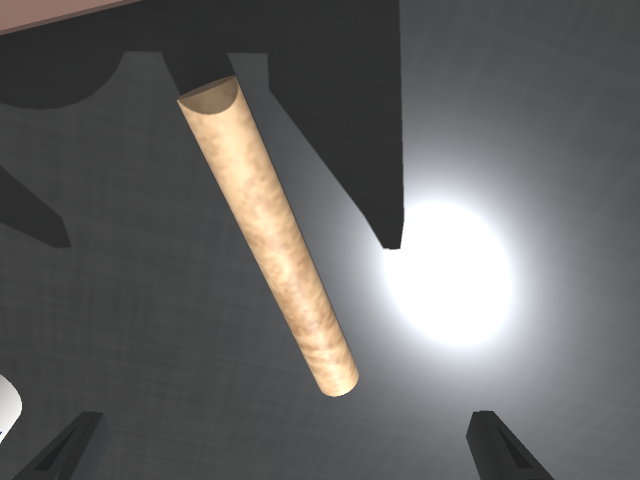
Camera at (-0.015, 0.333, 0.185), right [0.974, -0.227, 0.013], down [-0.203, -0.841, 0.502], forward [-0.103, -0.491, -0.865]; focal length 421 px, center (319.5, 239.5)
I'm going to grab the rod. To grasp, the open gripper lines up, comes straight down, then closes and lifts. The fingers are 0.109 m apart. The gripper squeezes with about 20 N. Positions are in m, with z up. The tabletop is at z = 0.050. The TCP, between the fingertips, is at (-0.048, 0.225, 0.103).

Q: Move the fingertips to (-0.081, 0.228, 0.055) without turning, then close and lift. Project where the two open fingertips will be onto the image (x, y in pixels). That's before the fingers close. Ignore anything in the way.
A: (81, 328) and (350, 328)

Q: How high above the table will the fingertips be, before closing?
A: 0.005 m

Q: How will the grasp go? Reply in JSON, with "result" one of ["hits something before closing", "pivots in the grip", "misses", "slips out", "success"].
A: {"result": "success"}
